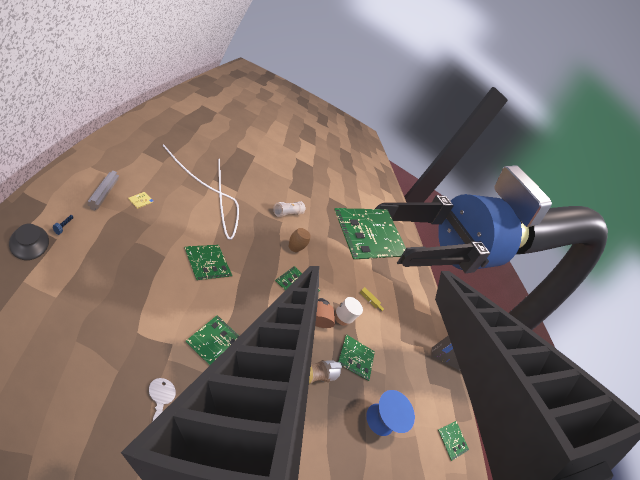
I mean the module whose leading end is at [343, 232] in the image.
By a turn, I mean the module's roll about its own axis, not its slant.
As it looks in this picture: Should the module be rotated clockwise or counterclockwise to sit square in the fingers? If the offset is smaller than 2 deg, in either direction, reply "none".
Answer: counterclockwise
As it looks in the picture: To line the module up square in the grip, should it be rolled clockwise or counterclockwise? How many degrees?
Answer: counterclockwise, 7 deg
